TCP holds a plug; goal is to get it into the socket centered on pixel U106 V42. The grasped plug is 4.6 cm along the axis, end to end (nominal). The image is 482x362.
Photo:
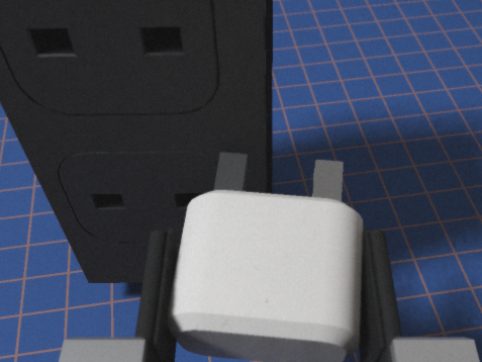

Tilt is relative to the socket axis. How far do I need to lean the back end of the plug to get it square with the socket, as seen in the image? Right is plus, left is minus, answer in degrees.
4°
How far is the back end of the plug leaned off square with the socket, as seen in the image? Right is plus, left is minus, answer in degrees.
-4°
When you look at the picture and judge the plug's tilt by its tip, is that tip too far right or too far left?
The tip is too far right.
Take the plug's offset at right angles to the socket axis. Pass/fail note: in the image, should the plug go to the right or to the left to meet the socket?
To the left
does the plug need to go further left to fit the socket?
yes
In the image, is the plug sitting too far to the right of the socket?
Yes
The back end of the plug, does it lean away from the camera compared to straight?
Yes
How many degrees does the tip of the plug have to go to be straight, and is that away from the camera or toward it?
11°, away from the camera
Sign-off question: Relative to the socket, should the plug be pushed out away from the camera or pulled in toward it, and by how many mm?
In toward the camera, 19.5 mm
